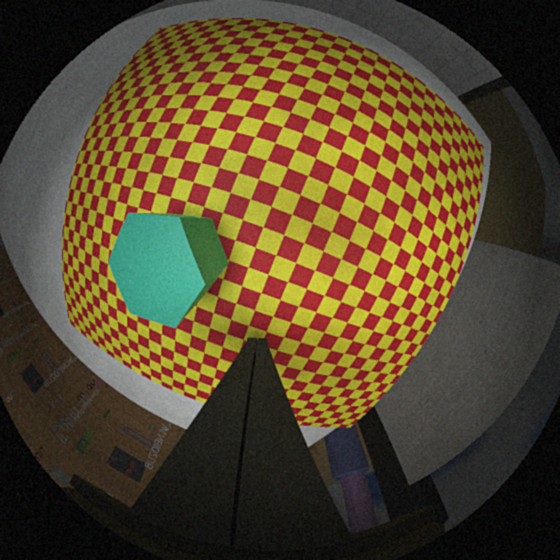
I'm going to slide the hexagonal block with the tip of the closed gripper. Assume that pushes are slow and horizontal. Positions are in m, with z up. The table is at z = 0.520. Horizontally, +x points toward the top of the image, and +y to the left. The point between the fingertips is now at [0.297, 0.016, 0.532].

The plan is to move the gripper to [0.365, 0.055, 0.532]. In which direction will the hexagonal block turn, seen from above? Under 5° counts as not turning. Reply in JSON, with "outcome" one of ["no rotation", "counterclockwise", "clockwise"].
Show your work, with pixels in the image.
The push goes from [257, 345] to [186, 244].
In the image, it goes mostly up.
The center of mass is at [169, 262]. Projected to the push's height, it's at [177, 258].
The push's line passes right of the center of mass.
Pushing up, right of the center of mass, turns it counterclockwise.
Answer: {"outcome": "counterclockwise"}

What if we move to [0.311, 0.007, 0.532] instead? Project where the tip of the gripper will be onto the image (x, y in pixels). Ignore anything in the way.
[269, 328]

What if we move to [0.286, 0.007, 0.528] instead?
[271, 355]
